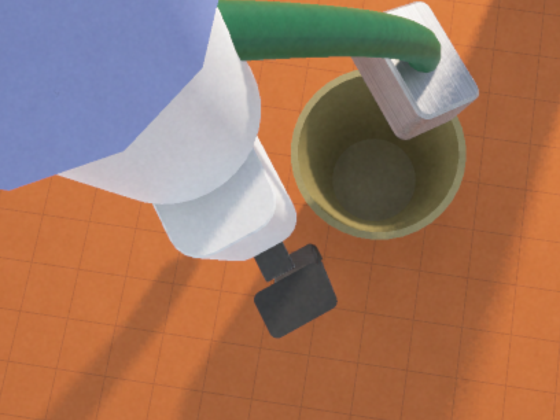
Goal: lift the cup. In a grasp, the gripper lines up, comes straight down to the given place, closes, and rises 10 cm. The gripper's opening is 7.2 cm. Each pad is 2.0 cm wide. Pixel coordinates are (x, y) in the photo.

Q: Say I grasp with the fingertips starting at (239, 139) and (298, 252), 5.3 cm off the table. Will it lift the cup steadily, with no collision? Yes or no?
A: No
